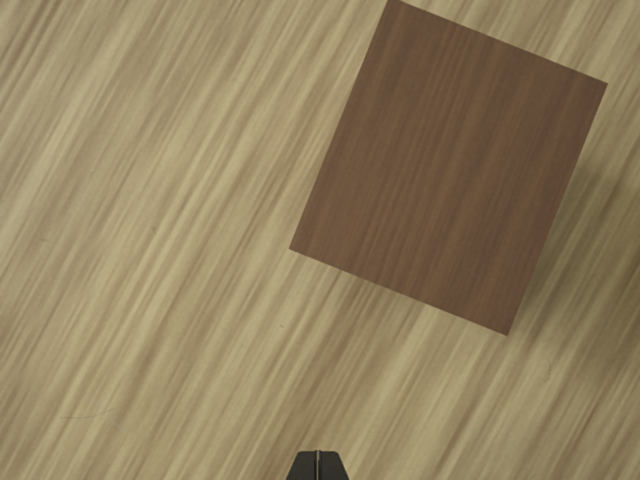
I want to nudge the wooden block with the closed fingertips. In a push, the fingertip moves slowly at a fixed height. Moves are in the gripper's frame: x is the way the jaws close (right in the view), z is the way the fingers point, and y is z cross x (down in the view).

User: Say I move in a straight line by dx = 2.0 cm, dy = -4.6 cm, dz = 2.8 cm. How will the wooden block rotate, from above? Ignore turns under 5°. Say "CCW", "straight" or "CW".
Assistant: straight
